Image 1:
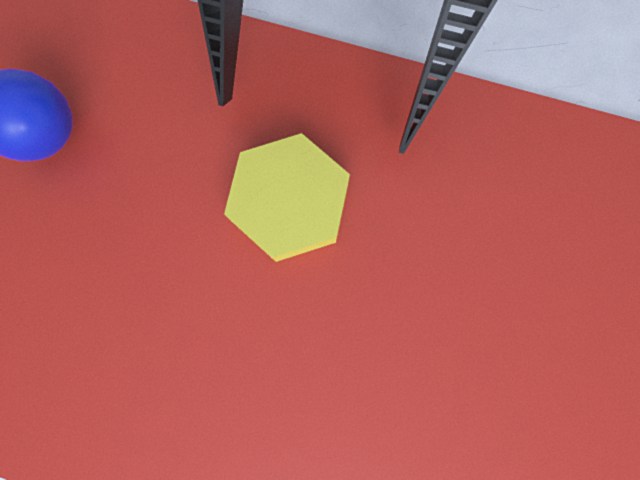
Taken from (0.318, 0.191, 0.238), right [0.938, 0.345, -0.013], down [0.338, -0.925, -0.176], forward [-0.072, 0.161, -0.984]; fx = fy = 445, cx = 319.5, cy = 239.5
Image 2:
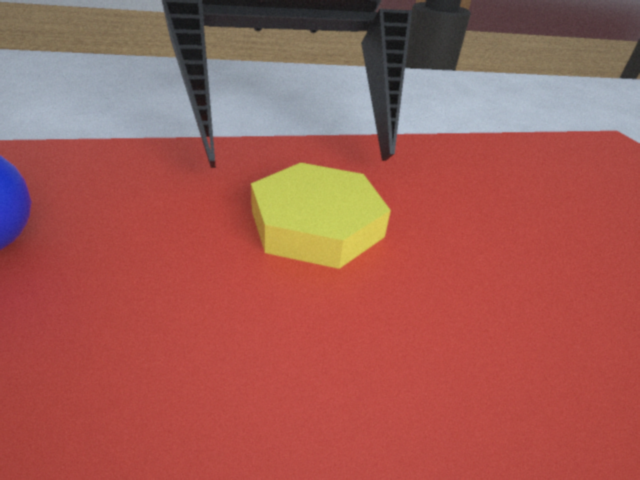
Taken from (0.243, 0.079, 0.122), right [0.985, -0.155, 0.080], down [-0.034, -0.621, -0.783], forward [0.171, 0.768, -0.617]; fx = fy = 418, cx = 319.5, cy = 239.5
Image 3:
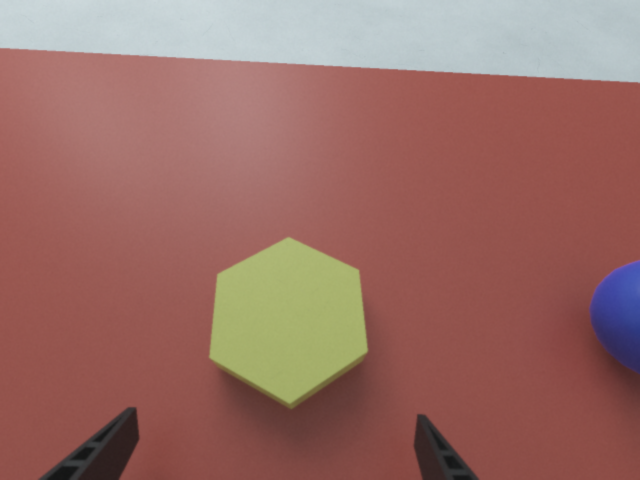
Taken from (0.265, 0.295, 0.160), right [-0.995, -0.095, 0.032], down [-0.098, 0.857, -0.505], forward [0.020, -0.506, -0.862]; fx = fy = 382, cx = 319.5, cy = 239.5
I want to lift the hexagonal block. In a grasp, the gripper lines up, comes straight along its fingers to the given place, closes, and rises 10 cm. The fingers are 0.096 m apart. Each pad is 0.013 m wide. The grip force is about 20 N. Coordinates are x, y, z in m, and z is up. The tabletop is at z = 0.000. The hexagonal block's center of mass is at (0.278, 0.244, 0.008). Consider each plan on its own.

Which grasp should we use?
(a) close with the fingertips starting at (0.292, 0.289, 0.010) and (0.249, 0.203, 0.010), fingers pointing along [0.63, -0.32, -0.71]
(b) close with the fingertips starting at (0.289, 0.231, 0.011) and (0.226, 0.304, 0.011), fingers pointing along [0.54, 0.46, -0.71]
(a)

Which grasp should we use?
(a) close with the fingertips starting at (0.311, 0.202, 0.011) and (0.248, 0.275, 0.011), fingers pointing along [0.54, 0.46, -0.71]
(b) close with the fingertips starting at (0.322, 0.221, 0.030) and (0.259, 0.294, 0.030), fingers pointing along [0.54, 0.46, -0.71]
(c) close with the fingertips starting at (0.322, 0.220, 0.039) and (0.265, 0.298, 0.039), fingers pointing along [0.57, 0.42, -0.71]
(a)

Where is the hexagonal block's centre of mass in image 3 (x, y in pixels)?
(289, 317)
